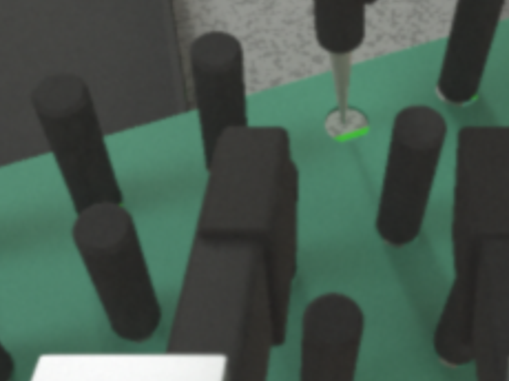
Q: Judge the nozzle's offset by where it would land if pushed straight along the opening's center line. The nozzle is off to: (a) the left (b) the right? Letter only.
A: a
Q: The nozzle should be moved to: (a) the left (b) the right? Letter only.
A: b
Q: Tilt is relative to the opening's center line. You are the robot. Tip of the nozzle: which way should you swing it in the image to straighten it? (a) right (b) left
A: b
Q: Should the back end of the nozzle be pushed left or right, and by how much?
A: Right, 4°
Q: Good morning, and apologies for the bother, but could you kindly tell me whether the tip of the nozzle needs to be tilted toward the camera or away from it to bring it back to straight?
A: Toward
